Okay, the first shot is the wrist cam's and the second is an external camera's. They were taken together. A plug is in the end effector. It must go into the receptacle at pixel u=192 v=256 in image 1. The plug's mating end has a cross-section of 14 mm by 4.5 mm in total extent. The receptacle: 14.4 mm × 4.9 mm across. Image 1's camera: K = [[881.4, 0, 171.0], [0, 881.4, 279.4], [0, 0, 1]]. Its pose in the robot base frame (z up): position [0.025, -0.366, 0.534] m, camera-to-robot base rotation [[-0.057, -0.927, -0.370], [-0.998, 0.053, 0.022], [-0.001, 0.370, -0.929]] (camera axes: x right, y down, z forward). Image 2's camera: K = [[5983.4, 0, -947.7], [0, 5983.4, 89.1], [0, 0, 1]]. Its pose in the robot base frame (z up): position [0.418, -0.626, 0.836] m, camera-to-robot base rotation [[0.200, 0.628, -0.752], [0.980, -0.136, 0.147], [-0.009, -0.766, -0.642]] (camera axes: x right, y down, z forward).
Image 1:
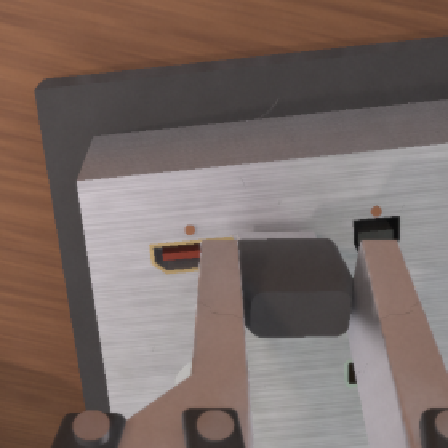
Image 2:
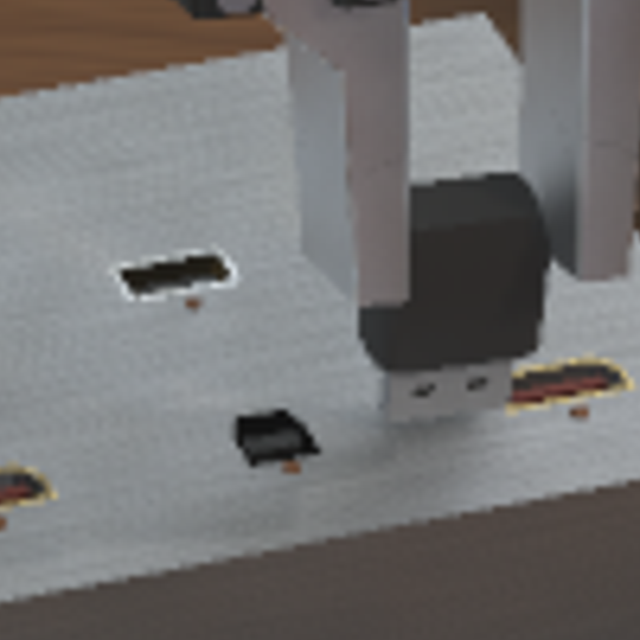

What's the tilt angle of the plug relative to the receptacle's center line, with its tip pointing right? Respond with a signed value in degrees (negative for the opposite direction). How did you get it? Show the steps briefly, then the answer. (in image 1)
Tip at (274, 242)
20 mm back along its center line: (291, 290)
If it were straight, that would be at (288, 283)
The difference has a component of 2.6 px right
At about 6.15 px/mm, that's 2.6 / 6.15 = 0.4 mm
Its back end leans asin(0.4 / 20) = 1° that way, so its tip points left
So: -1
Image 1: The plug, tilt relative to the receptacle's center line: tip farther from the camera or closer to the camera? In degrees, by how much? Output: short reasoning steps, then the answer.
If it were straight, the plug would be seen about 20° from end-on
It's seen about 24° from end-on
Its back end leans 24 - 20 = 4° farther from the camera, so its tip points closer to the camera
So: Closer, 4 degrees
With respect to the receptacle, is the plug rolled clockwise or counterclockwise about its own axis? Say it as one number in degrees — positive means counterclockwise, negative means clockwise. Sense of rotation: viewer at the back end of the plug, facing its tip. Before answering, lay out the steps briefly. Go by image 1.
Across its tip, its midline runs from (236, 243) to (312, 242)
Matched to the receptacle, that would run from (237, 246) to (312, 238)
So it's rolled about 6° clockwise
So: -6
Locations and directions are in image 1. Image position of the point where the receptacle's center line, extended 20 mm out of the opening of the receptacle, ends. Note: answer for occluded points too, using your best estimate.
(195, 297)
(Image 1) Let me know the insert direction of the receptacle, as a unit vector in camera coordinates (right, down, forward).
[0.00, -0.37, 0.93]
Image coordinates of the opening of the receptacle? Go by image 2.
(559, 382)
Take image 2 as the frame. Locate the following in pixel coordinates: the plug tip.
(440, 404)
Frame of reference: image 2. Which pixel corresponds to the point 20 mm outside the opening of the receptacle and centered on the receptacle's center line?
(587, 248)
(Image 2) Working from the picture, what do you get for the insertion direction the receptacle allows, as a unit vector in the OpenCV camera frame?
[0.01, 0.77, 0.64]
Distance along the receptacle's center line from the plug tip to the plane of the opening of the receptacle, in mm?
1.9 mm
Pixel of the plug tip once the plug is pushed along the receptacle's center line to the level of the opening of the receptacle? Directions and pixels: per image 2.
(438, 417)
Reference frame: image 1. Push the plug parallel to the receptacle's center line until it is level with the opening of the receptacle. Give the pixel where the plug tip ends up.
(273, 239)
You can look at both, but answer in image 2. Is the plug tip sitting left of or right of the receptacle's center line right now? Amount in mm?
Left, 12.1 mm
